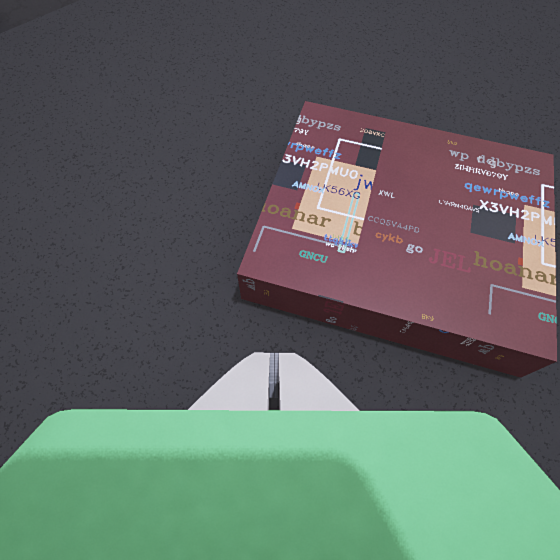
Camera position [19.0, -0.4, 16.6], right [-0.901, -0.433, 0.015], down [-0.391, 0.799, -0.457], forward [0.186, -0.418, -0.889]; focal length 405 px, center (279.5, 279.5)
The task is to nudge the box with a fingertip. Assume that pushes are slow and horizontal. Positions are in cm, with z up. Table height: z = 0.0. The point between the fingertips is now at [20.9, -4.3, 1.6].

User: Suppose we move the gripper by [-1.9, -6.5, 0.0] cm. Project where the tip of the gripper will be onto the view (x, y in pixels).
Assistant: [379, 247]

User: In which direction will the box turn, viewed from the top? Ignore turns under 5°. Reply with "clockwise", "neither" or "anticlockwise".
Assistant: neither

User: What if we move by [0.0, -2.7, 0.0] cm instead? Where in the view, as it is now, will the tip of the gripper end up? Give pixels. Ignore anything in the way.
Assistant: [303, 301]

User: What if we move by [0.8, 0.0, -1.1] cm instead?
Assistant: [255, 358]

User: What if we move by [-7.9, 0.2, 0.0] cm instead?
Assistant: [480, 463]
